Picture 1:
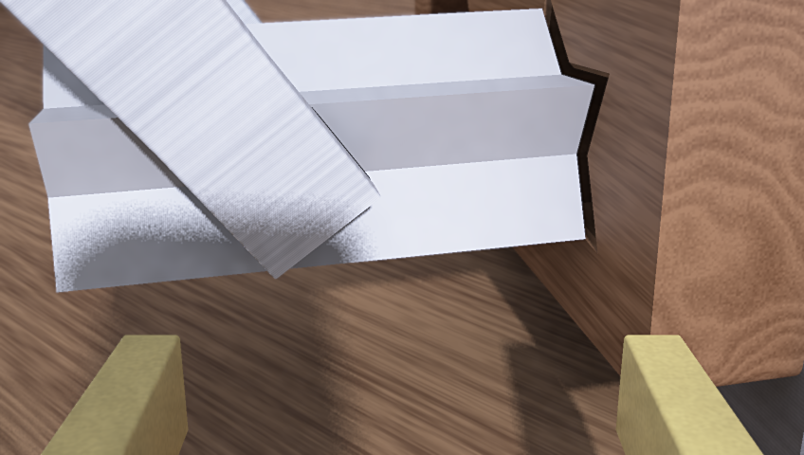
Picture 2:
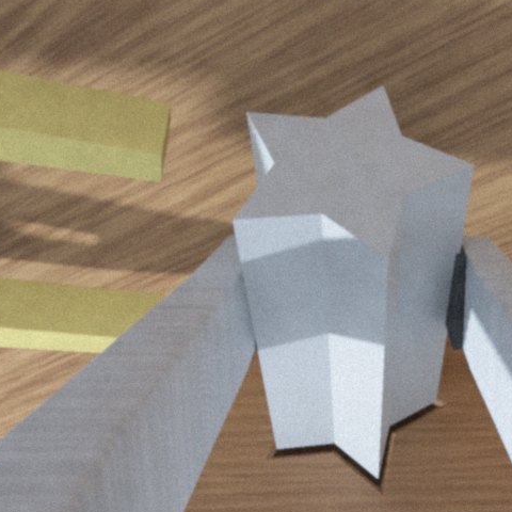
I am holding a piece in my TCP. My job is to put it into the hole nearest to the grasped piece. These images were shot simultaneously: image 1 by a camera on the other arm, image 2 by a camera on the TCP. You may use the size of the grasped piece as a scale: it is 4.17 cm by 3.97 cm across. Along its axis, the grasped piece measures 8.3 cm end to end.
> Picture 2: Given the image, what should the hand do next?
It's lined up and straight, so guide it straight in.
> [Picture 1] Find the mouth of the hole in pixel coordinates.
(556, 132)
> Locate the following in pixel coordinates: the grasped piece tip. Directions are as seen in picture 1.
(550, 134)
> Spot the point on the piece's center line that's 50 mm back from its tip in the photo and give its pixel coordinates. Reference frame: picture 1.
(266, 156)
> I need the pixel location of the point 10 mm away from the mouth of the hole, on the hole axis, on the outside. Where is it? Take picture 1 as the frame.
(502, 136)
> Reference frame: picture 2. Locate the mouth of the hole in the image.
(350, 404)
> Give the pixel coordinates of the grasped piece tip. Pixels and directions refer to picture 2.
(350, 401)
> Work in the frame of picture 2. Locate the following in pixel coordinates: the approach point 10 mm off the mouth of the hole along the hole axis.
(350, 384)
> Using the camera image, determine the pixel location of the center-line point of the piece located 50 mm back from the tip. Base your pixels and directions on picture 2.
(347, 282)
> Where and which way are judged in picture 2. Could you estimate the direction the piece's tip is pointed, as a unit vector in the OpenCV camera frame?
[-0.04, 0.60, 0.80]
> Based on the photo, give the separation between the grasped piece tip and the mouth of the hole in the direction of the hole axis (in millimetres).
1.1 mm
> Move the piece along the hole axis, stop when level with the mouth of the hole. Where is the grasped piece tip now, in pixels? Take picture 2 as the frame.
(350, 403)
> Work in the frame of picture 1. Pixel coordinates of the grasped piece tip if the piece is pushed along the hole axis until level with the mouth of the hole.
(556, 133)
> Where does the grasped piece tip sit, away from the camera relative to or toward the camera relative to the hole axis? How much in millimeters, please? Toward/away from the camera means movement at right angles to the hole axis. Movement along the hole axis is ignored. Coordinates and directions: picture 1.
0.0 mm
